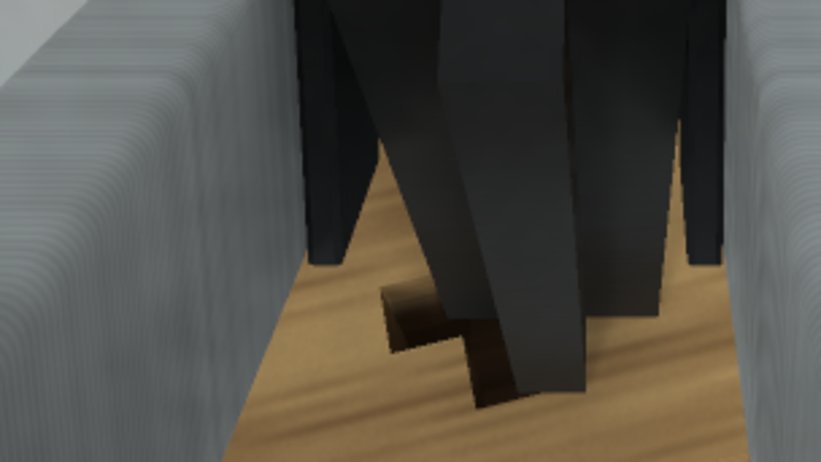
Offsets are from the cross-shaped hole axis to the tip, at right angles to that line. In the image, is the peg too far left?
No
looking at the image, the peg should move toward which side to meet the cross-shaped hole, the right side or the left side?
the left side
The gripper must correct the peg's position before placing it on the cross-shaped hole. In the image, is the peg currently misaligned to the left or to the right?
To the right
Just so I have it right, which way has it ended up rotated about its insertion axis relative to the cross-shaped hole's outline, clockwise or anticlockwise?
Clockwise
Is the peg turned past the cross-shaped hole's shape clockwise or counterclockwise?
clockwise
